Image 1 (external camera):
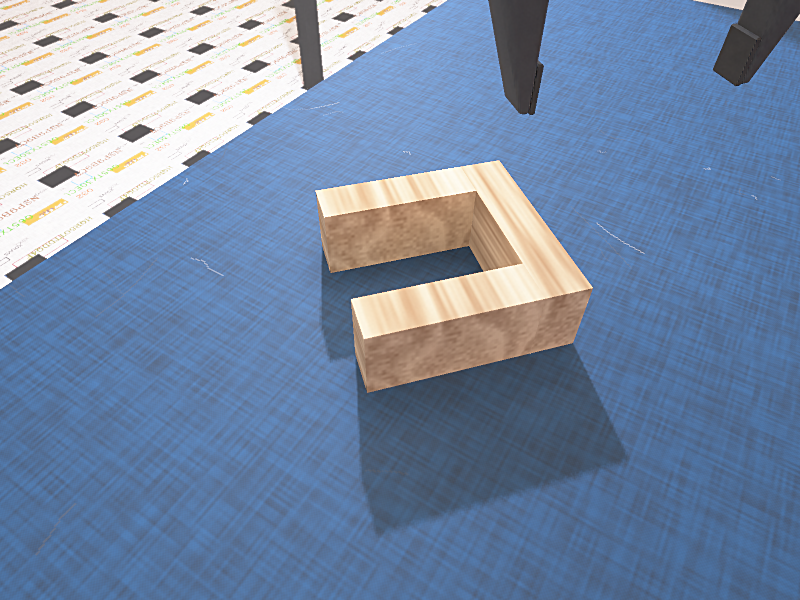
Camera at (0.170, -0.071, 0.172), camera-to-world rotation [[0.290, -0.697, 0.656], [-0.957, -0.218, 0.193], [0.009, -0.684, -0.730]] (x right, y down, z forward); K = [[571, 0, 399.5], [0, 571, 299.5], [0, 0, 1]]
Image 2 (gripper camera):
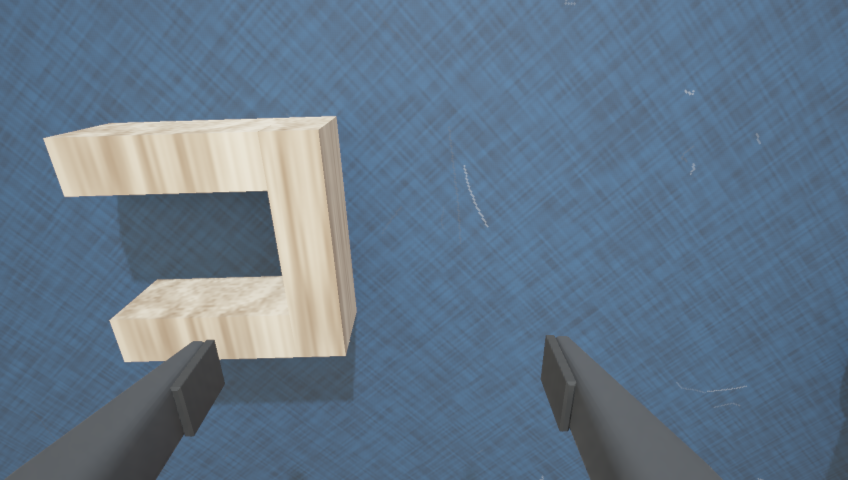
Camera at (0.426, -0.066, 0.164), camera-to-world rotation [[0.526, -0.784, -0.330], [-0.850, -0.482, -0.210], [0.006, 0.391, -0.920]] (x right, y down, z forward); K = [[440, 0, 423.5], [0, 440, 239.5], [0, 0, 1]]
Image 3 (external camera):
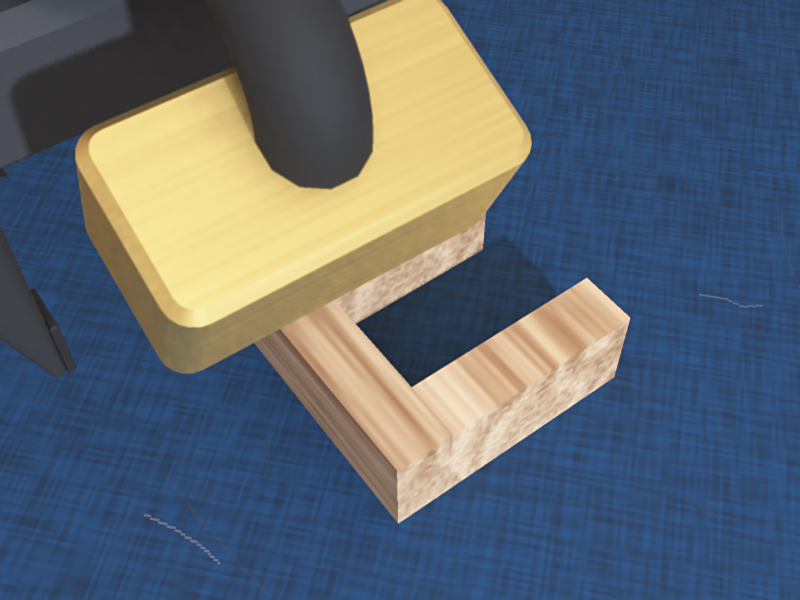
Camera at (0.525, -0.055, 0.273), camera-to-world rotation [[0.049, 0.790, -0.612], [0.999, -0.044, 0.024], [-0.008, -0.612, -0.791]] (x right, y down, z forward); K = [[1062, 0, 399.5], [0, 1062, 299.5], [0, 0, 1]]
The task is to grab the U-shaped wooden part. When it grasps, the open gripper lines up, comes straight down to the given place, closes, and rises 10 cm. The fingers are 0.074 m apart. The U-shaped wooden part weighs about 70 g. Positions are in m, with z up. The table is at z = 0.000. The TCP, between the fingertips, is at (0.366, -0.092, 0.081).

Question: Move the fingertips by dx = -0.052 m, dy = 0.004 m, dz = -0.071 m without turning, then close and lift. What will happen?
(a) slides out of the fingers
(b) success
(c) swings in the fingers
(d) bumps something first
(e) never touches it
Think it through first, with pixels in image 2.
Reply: Open fingertips: (237, 333) and (414, 331)
Their height above the table: 0.010 m
Way in: a finger hits the U-shaped wooden part at (214, 358).
Answer: d

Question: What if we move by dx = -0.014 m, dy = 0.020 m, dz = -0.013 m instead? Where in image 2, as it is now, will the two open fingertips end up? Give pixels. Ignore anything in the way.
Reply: (149, 334) and (435, 330)

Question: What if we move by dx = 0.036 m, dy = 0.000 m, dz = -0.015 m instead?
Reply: (305, 213) and (620, 208)

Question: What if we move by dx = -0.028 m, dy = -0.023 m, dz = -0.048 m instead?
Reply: (306, 356) and (511, 353)

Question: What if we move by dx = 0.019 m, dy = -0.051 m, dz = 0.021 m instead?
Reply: (457, 473) and (834, 468)

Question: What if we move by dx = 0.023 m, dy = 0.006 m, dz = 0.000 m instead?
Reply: (233, 273) and (585, 268)

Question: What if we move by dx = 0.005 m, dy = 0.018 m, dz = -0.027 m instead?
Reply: (207, 255) and (477, 251)
